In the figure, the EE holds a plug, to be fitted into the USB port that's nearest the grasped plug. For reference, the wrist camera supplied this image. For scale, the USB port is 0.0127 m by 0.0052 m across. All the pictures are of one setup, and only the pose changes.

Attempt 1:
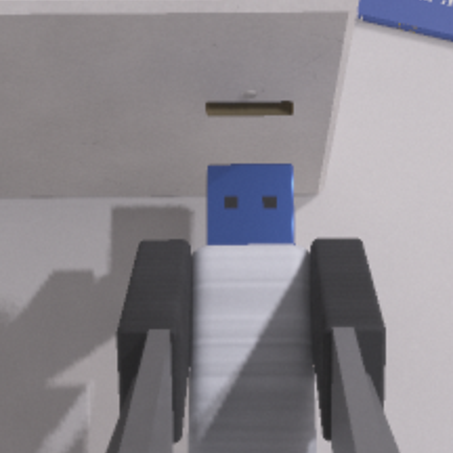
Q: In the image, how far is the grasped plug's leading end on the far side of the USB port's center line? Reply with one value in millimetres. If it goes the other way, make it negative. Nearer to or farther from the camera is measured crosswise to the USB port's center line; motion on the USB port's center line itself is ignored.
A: 0
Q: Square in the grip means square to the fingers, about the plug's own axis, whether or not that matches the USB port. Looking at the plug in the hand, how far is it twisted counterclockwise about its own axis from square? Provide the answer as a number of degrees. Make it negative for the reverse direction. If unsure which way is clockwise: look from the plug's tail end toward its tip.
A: 0
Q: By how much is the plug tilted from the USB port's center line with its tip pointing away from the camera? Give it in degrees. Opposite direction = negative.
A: 0
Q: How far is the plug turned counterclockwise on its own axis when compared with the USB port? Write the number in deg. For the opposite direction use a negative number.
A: 0
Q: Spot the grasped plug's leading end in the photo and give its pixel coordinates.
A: (250, 168)
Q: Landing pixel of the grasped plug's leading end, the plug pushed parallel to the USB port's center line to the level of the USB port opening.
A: (249, 108)

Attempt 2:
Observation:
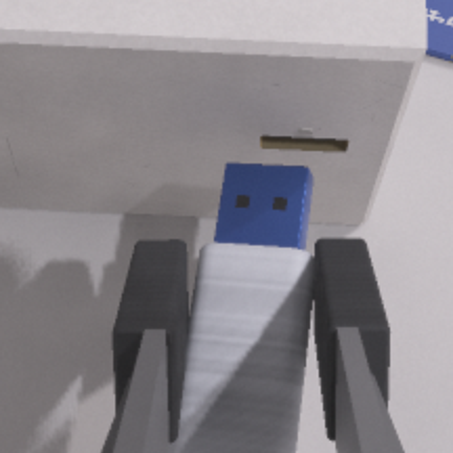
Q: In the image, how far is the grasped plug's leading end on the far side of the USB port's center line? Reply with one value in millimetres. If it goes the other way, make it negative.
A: -3
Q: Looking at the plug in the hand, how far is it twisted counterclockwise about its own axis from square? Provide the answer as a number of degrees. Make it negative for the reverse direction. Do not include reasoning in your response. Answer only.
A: 13
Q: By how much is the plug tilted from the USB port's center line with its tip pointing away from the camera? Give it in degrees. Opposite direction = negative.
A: -1
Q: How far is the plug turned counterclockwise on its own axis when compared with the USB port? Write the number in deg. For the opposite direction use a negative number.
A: 13
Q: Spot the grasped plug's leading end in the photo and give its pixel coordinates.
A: (270, 169)
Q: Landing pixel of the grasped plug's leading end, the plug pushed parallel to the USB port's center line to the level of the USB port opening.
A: (271, 135)

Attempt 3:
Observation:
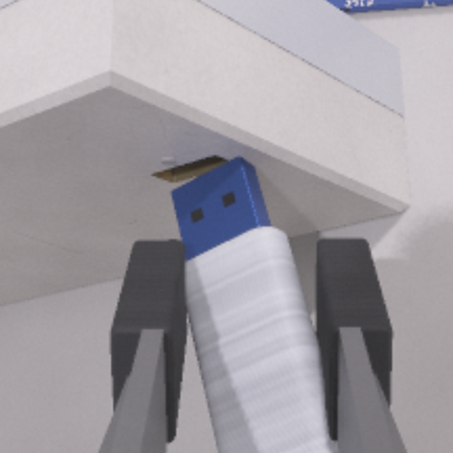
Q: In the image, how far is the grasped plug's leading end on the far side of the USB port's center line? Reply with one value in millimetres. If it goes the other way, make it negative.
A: -2
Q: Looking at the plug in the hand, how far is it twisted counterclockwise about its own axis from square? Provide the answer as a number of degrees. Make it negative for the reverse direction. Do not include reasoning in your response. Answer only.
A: 29
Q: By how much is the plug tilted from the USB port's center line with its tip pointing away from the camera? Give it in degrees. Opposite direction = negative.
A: 11
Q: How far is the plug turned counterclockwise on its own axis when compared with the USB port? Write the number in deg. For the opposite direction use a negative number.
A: -10
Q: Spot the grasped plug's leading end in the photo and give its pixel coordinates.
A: (212, 177)
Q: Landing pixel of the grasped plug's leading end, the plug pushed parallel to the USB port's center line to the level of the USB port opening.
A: (212, 165)

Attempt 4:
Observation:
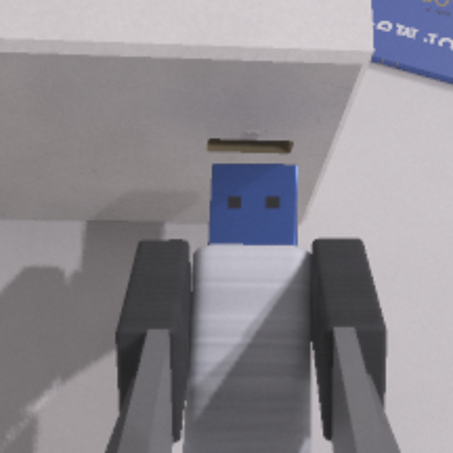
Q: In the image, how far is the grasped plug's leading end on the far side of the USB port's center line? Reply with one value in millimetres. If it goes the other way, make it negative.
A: -6
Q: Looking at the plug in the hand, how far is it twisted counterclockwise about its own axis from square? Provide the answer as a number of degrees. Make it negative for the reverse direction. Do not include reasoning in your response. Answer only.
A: 3
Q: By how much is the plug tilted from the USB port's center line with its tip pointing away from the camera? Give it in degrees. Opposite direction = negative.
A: 0
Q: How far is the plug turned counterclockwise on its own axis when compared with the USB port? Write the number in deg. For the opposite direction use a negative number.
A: 8
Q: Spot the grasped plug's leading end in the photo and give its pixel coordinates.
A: (255, 168)
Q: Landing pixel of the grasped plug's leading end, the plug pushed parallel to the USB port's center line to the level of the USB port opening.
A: (255, 131)

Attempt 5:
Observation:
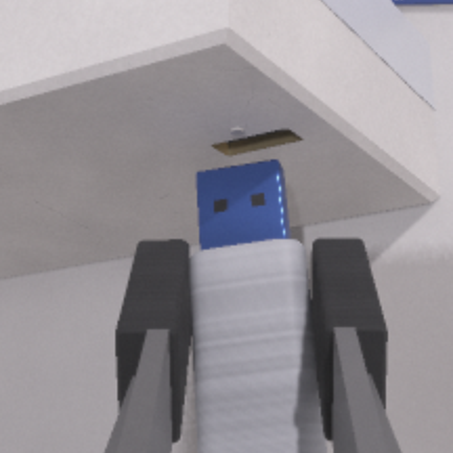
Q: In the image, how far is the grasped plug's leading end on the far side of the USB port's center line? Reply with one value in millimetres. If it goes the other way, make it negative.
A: 0
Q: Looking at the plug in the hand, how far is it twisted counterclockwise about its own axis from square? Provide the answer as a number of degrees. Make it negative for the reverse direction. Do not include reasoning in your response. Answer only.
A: 13
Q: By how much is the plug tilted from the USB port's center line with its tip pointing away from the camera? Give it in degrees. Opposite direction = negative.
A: 2
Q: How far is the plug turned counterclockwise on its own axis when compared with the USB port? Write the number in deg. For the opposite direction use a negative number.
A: -17
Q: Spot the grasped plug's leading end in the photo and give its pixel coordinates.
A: (240, 170)
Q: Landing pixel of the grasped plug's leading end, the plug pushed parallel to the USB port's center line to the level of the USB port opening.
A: (239, 144)

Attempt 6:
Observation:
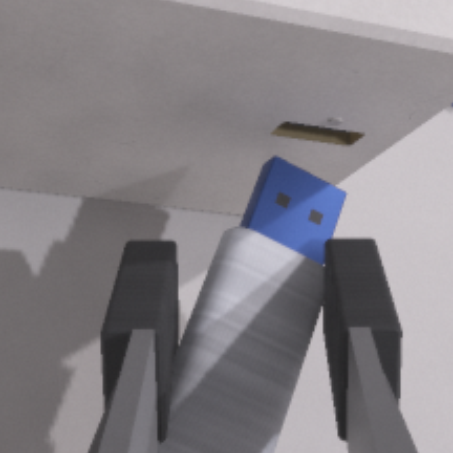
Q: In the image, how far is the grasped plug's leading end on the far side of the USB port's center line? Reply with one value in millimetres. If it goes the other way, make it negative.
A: 4
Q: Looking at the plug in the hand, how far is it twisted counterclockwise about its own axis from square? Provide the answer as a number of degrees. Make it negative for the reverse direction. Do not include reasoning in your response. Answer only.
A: -24
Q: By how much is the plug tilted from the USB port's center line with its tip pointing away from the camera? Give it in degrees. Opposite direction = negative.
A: 7
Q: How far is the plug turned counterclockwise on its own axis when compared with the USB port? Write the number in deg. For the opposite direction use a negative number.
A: -1
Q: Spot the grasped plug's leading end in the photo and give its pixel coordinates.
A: (305, 177)
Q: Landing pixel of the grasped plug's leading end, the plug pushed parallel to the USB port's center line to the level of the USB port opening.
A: (304, 144)

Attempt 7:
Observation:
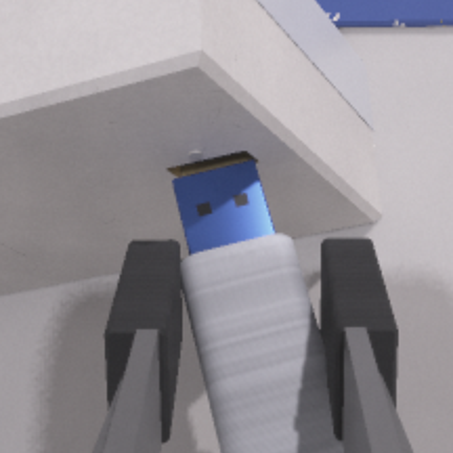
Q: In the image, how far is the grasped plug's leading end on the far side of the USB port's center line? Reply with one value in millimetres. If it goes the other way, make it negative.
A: 0
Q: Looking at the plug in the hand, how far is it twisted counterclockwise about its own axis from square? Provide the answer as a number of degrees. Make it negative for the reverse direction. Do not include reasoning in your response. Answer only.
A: 1
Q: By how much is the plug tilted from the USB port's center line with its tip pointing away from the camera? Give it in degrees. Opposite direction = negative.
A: 4
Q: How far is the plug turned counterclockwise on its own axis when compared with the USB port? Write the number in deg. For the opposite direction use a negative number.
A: -24
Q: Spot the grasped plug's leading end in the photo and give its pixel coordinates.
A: (213, 175)
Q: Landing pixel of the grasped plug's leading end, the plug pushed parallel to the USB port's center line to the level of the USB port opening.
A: (213, 166)

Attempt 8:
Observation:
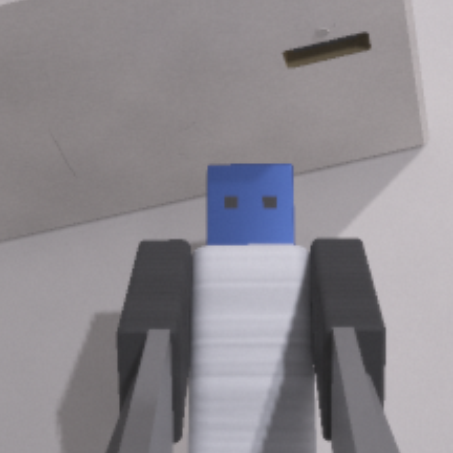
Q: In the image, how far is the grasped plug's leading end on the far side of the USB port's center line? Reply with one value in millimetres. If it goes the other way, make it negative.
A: 3
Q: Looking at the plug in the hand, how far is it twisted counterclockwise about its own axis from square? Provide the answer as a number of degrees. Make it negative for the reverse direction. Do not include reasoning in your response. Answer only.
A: 0
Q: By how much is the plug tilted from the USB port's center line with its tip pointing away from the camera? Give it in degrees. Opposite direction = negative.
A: -5
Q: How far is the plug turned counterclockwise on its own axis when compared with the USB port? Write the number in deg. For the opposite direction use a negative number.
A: -11
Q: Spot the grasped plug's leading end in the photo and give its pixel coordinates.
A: (250, 168)
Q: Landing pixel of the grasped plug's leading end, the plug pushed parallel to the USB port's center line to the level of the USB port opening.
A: (235, 79)
